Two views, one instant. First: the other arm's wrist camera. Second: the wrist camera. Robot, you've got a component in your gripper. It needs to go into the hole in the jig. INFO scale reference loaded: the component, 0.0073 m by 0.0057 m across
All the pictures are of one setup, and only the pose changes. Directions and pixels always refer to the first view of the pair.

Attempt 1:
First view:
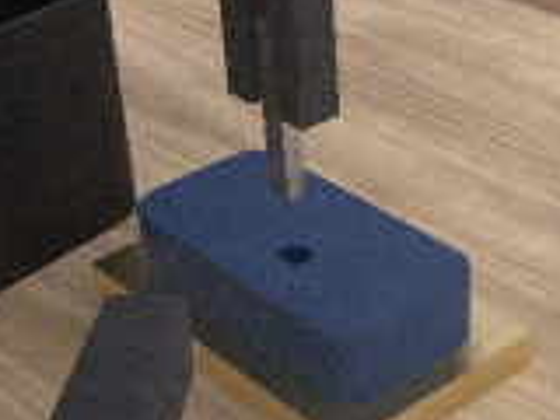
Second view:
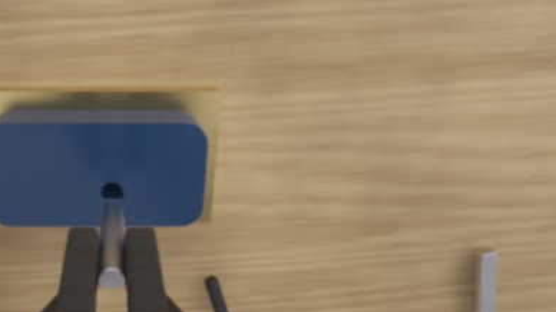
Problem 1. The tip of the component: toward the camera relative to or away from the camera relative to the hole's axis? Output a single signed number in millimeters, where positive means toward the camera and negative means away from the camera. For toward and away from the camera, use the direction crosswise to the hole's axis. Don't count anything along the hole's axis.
0.0
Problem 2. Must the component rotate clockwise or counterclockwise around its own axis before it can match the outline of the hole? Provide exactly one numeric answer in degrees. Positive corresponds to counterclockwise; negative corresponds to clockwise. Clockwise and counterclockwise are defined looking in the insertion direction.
0
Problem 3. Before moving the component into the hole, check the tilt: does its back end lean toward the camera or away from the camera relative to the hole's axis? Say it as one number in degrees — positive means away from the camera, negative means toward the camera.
0
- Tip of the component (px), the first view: [287, 193]
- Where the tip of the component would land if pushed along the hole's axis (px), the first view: [292, 254]

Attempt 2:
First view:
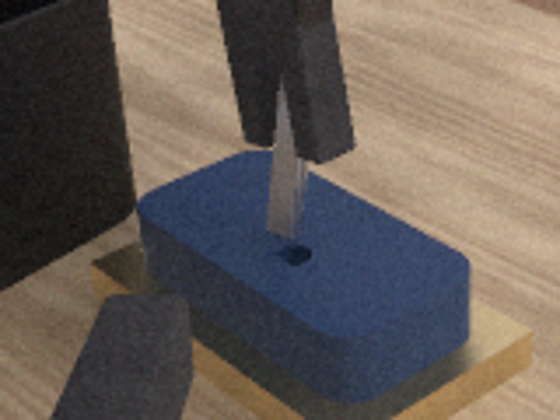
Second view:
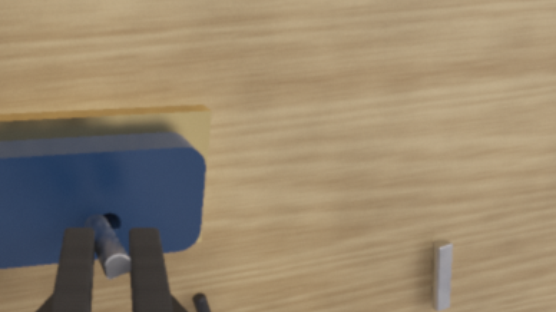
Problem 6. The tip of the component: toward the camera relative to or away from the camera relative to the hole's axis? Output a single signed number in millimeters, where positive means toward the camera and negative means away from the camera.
-4.6
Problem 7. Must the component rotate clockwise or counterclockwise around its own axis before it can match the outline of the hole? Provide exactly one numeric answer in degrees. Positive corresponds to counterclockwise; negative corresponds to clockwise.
-17
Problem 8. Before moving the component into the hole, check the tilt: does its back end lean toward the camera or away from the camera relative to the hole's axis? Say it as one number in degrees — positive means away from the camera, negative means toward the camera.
+6
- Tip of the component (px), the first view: [283, 233]
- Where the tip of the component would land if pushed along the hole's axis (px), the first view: [284, 243]

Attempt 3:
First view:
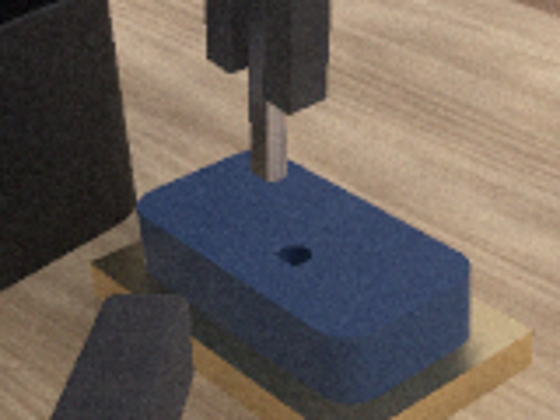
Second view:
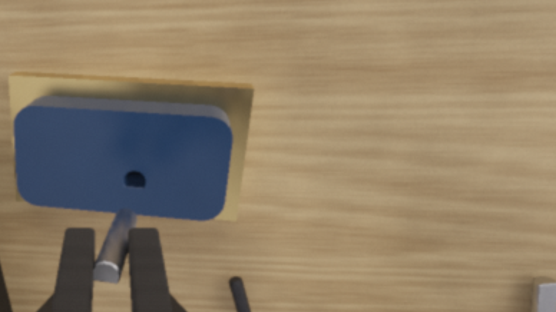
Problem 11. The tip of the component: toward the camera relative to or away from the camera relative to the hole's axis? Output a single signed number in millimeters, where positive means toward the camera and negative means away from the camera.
+2.3
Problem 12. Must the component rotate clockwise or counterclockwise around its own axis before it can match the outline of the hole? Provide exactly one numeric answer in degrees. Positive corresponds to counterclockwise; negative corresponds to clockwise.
+2
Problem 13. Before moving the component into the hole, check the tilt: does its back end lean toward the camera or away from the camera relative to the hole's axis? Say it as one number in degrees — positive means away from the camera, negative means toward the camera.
+3
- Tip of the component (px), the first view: [267, 175]
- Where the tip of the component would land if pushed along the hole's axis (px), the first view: [275, 262]

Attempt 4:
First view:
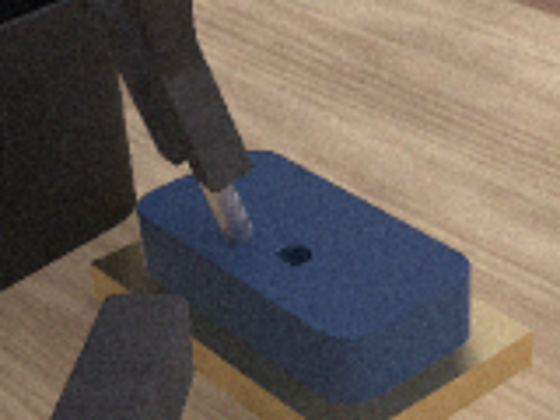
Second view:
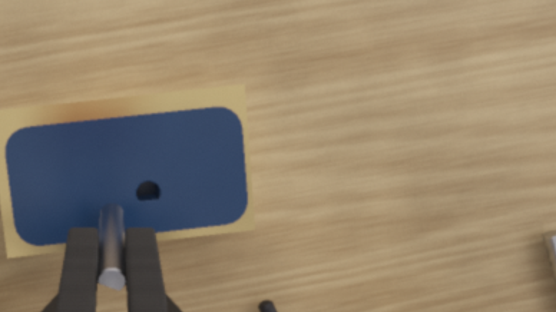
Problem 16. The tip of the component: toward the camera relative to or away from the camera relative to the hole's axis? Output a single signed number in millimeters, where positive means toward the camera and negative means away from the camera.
-7.3
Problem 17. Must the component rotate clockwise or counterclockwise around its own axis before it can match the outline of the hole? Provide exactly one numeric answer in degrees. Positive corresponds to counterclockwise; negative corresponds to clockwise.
+29
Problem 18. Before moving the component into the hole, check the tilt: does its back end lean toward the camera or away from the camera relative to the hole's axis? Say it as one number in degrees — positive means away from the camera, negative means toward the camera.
-6
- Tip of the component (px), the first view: [237, 235]
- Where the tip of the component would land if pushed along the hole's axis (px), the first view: [238, 241]

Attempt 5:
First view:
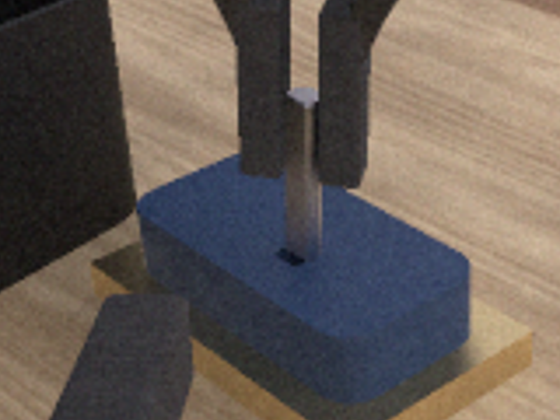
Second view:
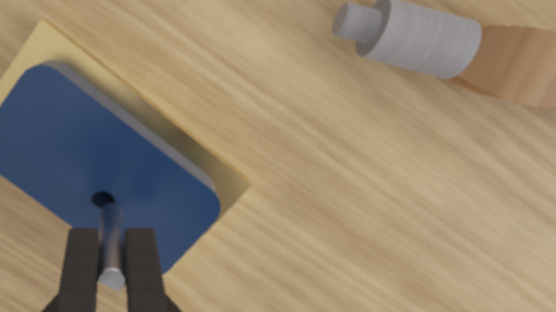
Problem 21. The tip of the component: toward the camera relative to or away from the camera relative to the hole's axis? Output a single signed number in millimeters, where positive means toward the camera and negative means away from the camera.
+3.1
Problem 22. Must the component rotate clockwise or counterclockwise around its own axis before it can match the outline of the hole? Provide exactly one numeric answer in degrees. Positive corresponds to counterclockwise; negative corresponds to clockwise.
-6
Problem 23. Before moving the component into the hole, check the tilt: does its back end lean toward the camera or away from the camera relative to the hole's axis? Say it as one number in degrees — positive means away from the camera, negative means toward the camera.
-5
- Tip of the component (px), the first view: [303, 251]
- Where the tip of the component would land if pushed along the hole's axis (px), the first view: [304, 262]
